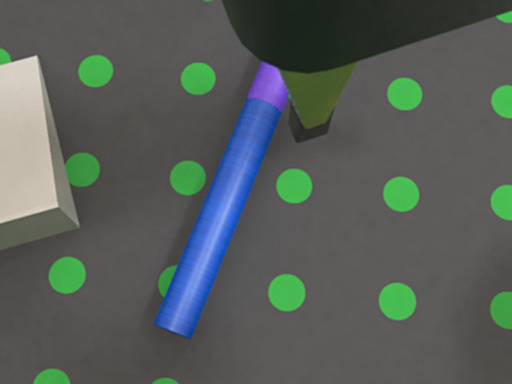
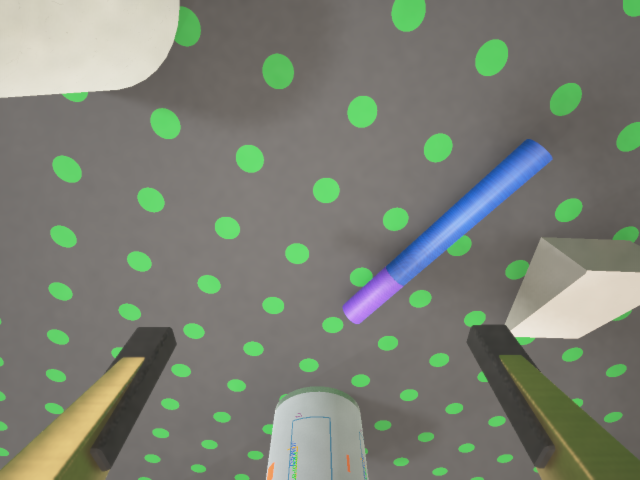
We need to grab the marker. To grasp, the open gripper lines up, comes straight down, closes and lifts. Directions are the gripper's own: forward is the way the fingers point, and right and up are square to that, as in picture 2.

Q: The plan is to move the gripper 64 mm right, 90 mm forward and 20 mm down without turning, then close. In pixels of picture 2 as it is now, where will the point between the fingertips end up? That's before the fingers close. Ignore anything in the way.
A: (431, 245)

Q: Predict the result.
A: It slips out of the fingers as they lift.
